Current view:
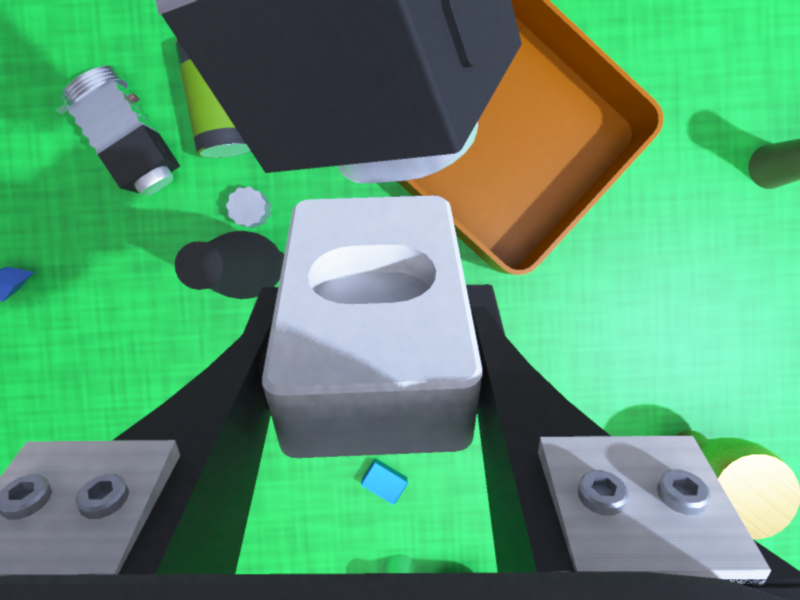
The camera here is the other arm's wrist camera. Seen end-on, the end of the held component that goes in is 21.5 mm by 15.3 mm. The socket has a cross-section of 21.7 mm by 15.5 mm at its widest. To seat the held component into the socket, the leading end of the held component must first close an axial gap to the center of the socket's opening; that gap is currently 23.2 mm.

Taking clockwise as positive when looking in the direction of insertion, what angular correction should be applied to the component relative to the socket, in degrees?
-28°
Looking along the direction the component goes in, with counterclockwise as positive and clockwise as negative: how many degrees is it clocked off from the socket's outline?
-28°
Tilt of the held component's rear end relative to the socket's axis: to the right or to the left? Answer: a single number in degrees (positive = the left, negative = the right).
22
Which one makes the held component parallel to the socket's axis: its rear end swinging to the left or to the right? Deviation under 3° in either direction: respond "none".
Right
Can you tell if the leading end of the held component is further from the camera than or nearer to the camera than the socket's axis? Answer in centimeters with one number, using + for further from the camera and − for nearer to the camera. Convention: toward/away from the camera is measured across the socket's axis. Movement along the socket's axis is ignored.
-0.1
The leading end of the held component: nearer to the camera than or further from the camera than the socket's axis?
Nearer
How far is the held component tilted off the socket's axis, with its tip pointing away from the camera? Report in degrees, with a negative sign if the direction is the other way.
1
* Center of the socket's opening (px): (372, 272)
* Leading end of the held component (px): (407, 149)
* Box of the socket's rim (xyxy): [308, 244, 435, 304]
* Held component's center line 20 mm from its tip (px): (344, 7)
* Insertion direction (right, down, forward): [0.01, 0.74, 0.67]
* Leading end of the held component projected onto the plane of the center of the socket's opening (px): (408, 276)
